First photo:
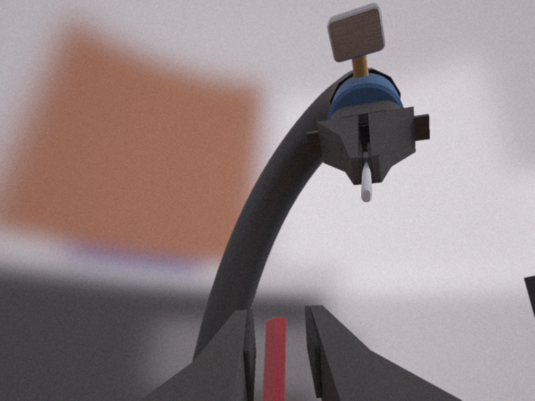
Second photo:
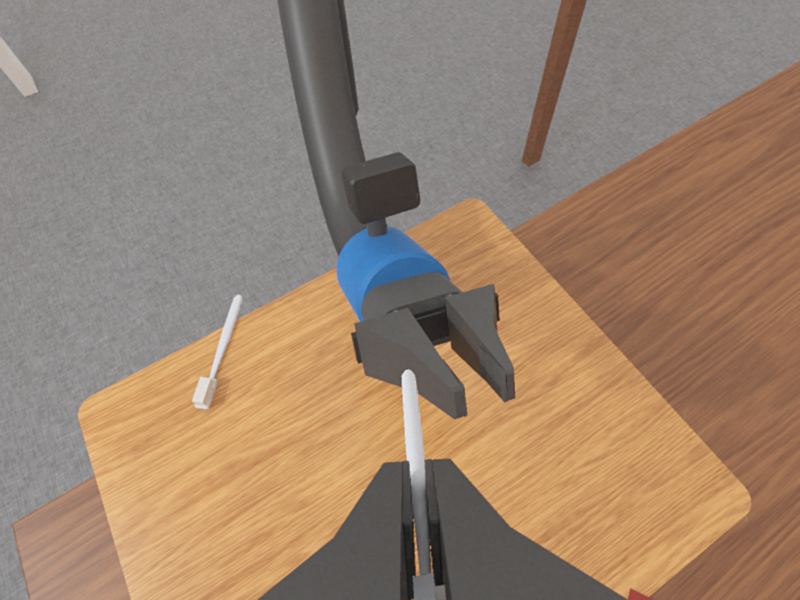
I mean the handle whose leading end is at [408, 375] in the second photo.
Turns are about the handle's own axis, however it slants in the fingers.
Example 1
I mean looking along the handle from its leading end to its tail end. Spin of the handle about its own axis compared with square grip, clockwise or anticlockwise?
Clockwise
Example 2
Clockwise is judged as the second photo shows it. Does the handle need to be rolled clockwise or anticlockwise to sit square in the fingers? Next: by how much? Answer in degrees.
6° clockwise
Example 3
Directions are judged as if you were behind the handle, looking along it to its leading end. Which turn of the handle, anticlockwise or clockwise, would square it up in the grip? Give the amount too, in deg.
6° clockwise
